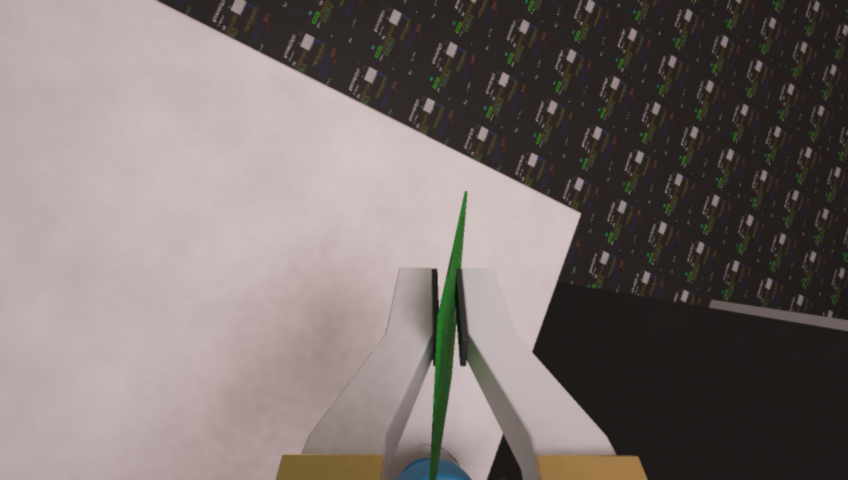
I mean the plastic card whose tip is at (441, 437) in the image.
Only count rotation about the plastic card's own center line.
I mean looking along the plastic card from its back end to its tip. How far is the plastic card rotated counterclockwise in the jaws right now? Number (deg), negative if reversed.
-10
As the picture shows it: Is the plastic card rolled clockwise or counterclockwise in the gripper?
Clockwise
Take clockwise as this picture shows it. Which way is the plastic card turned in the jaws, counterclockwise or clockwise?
Clockwise
